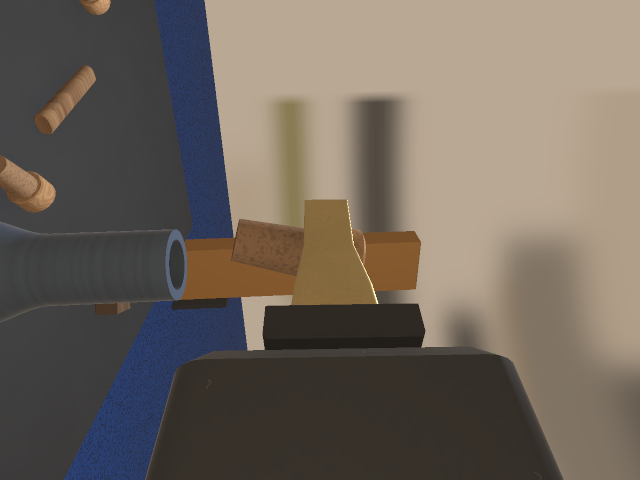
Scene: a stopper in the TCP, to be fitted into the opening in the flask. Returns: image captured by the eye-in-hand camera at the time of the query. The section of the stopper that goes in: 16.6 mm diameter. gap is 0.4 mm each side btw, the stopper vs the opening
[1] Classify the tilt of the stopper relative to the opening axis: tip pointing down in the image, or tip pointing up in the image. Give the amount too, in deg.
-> 13° up
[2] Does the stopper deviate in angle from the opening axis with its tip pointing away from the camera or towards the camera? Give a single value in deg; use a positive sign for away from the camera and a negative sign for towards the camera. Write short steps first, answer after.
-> If it were straight, the stopper would be seen about 81° from end-on
It's seen about 92° from end-on
Its rear end leans 92 - 81 = 11° away from the camera, so its tip points towards the camera
Final answer: -11
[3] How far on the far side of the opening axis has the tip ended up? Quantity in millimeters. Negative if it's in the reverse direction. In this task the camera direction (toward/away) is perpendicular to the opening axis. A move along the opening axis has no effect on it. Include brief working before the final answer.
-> Tip at (235, 239), opening at (177, 264)
Gap along the axis ≈ 21.1 mm
Pushed straight in, it lands at (170, 242)
Its miss has a component of 5.9 px towards the camera
Scale that way ≈ 0.92 px/mm
Offset = 5.9 / 0.92 = 6.4 mm
Final answer: -6.4
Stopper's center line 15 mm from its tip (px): (279, 248)
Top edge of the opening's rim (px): (176, 239)
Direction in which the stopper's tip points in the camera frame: [-0.96, -0.19, -0.23]
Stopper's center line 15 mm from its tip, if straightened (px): (280, 238)
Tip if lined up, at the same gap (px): (239, 262)
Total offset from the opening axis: 9.9 mm
